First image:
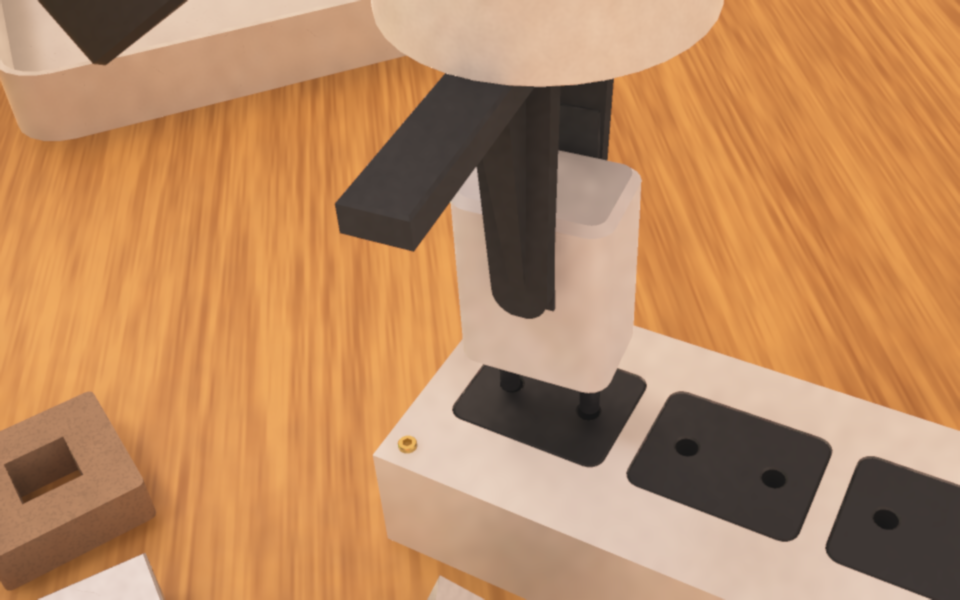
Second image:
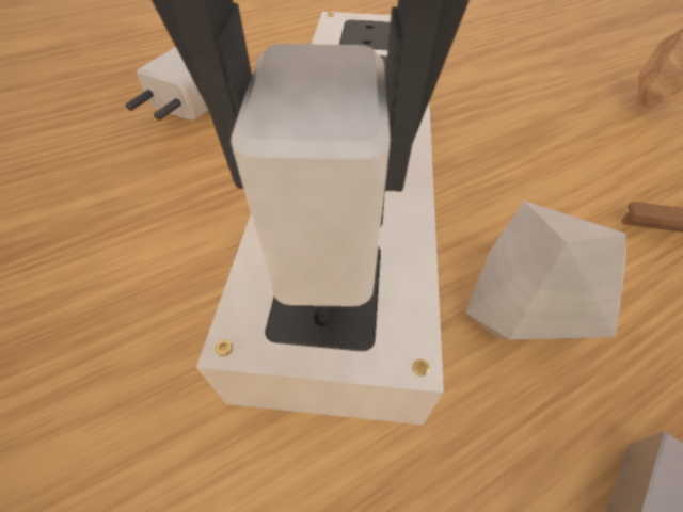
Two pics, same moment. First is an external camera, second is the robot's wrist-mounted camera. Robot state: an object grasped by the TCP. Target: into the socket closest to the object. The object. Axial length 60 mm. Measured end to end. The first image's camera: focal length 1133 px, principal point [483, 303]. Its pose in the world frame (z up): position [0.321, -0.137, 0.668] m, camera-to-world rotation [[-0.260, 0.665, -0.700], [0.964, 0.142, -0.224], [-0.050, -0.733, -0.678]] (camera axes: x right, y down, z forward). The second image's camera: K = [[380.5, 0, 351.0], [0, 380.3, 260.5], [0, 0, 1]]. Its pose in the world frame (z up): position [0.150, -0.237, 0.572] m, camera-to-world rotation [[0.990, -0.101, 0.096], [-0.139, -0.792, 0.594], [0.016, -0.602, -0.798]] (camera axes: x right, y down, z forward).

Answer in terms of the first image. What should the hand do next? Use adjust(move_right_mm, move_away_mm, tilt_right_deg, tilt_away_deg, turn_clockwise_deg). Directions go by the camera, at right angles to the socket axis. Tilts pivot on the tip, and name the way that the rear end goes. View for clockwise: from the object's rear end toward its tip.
adjust(0.1, 0.2, 0, 0, 5)
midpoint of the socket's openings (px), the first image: [549, 396]
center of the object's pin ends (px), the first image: [549, 396]
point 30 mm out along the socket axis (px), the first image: [548, 298]
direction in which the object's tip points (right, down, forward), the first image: [0.05, 0.73, 0.68]
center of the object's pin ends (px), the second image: [328, 287]
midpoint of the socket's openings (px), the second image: [327, 288]
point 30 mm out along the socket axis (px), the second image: [322, 215]
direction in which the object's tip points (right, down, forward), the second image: [-0.02, 0.60, 0.80]
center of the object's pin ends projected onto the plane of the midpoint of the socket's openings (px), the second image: [328, 288]
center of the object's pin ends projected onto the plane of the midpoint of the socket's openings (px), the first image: [549, 397]
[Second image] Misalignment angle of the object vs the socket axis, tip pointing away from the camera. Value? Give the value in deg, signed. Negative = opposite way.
0.0
